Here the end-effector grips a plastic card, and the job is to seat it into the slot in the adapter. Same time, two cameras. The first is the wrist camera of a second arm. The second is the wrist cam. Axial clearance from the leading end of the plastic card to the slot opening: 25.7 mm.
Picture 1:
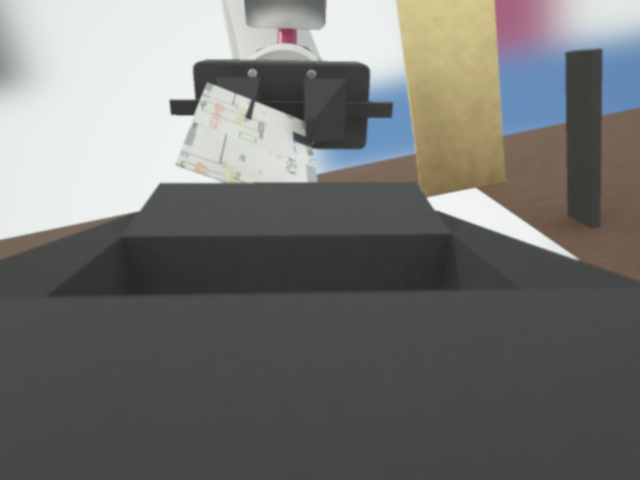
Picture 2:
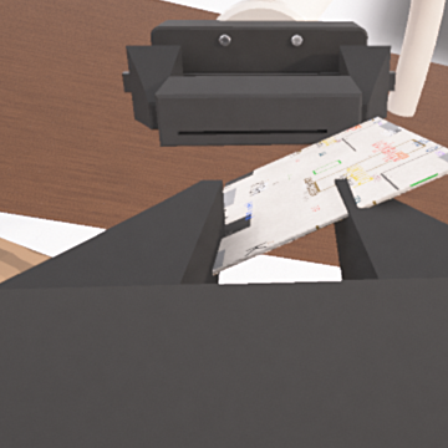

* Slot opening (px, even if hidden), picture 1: (299, 223)
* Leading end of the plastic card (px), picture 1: (251, 191)
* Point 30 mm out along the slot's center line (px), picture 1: (298, 188)
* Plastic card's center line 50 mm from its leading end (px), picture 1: (257, 133)
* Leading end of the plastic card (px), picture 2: (302, 151)
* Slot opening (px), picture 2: (253, 132)
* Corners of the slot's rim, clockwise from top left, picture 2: (179, 131), (325, 129), (325, 133), (179, 135)
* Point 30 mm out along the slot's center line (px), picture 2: (251, 158)
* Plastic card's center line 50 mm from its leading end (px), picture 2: (316, 181)
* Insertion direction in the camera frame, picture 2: [-0.09, -0.40, 0.91]
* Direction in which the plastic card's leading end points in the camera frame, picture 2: [-0.11, -0.25, 0.96]
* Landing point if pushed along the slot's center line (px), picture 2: (298, 129)
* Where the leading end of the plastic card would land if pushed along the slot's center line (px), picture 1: (245, 221)

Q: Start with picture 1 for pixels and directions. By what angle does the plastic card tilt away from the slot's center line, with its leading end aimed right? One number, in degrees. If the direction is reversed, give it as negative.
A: 2

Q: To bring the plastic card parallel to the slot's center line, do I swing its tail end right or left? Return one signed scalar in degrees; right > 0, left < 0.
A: 2

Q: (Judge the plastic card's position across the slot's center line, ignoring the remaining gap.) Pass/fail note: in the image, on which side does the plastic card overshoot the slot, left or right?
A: Left

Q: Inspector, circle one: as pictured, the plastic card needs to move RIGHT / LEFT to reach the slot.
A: Right

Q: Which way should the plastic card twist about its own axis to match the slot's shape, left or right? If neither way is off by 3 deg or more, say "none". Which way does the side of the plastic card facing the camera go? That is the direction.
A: Left

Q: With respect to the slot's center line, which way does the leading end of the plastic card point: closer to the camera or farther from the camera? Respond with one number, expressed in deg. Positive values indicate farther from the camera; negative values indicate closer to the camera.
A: 9

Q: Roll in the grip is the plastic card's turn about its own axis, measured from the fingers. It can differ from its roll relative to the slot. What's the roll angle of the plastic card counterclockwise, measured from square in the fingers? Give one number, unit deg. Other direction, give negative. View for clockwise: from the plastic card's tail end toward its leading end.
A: 23
